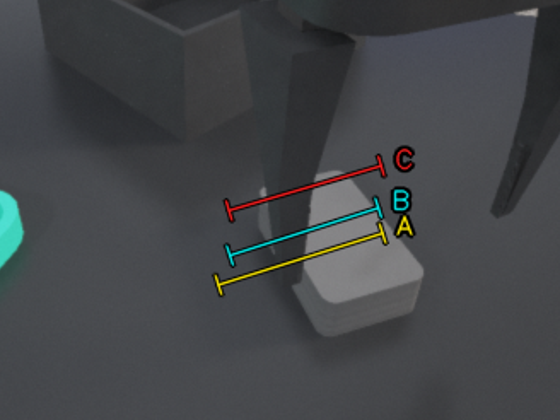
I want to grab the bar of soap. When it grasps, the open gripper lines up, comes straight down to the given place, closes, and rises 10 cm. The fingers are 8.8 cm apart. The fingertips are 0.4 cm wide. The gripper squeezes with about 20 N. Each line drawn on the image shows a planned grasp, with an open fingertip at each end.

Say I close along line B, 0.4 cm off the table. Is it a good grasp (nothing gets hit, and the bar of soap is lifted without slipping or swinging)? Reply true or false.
true
